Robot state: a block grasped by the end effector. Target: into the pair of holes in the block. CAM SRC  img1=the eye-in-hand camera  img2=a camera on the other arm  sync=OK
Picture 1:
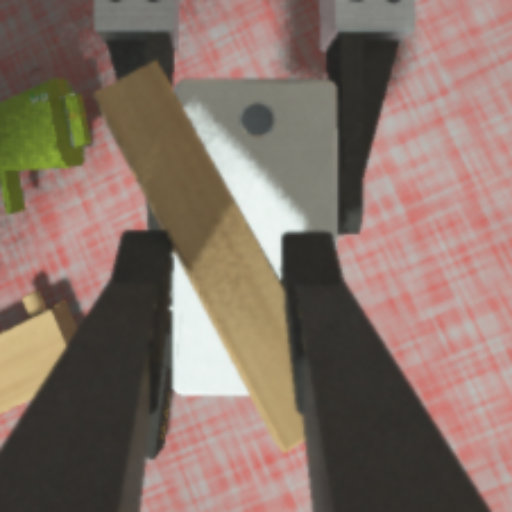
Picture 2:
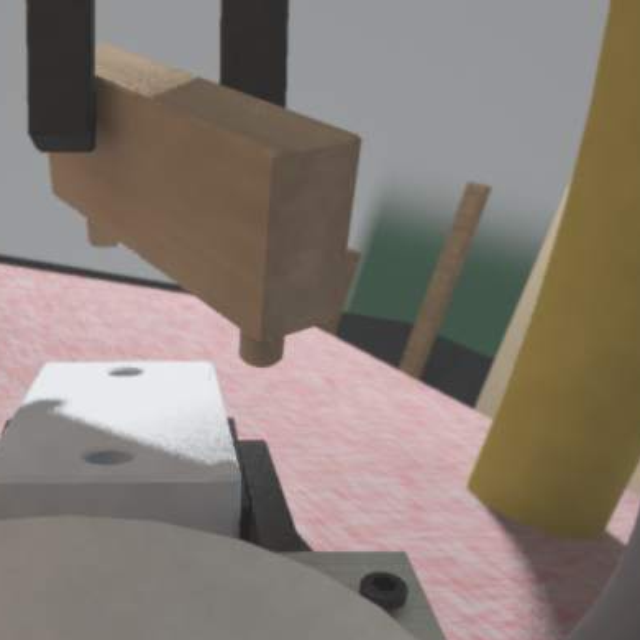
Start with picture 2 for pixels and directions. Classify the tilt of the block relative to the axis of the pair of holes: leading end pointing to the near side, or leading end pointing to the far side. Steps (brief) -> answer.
If it were straight, the block would be seen about 82° from end-on
It's seen about 64° from end-on
Its rear end leans 82 - 64 = 18° to the near side, so its leading end points to the far side
=> far side
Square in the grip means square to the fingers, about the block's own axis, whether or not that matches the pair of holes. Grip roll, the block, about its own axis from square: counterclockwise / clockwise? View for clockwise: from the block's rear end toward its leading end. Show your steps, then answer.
Across its leading end, its midline runs from (157,298) to (189,289)
Square in the fingers, that would run from (154,293) to (191,293)
So it's rolled about 30° counterclockwise
=> counterclockwise
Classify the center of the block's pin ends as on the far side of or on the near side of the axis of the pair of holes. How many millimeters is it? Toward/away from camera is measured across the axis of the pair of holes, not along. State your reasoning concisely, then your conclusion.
Leading end at (173,293), pair of holes at (118,406)
Gap along the axis ≈ 17.4 mm
Pushed straight in, it lands at (173,403)
Its miss has a component of 2.0 px to the far side
Scale that way ≈ 1.74 px/mm
Offset = 2.0 / 1.74 = 1.1 mm
=> far side, 1.1 mm
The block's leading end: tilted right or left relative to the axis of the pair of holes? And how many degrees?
right, 1 degree
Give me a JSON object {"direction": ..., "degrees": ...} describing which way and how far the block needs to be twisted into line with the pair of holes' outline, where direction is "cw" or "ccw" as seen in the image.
{"direction": "cw", "degrees": 30}
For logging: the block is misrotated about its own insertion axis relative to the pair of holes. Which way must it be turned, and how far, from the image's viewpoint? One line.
clockwise 30 degrees
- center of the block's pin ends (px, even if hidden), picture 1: (213,259)
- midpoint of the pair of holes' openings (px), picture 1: (257,234)
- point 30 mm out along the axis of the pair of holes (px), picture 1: (265,267)
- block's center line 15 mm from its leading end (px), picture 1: (214,251)
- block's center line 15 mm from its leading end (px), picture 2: (172,194)
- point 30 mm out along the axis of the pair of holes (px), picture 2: (112,206)
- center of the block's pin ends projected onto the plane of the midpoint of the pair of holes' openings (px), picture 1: (213,241)
